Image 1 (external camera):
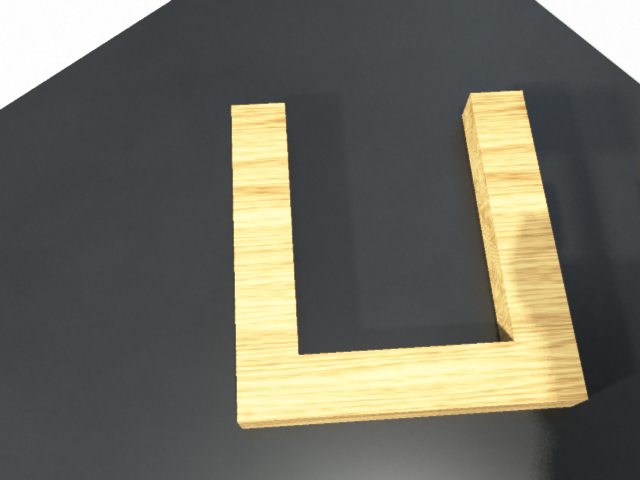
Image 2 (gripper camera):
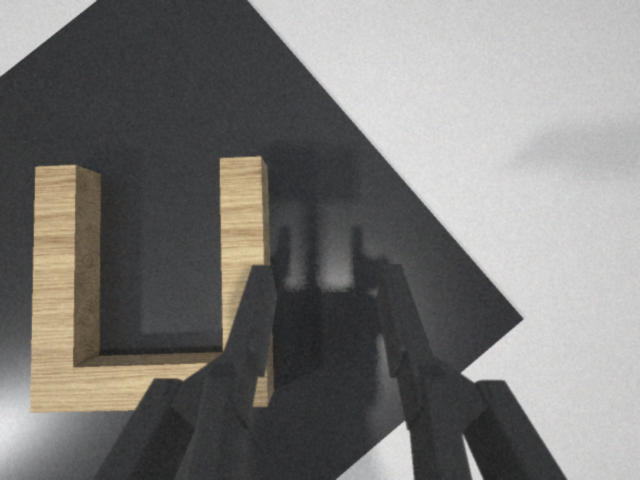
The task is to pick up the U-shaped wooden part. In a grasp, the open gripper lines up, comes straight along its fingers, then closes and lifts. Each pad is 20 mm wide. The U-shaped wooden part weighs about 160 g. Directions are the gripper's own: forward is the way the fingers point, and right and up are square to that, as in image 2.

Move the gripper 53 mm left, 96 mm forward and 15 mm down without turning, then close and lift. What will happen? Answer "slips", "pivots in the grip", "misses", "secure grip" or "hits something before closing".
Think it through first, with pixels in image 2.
Open fingertips: (219, 190) and (280, 189)
Their height above the table: 14 mm
Way in: clear.
The fingers overlap it by 21 mm from their tips.
Width at the pads: 27 mm
Once gripped, the pads press on it head-on.
Weight: about 160 g
Center of mass: (157, 303)
The pads can hold that.
Answer: secure grip

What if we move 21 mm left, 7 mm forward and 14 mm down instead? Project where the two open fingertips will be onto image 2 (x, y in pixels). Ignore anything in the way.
(235, 288) and (327, 288)

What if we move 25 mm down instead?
(281, 316) and (372, 316)

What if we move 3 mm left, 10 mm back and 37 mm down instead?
(274, 349) and (365, 350)

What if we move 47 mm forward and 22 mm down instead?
(289, 244) and (363, 243)
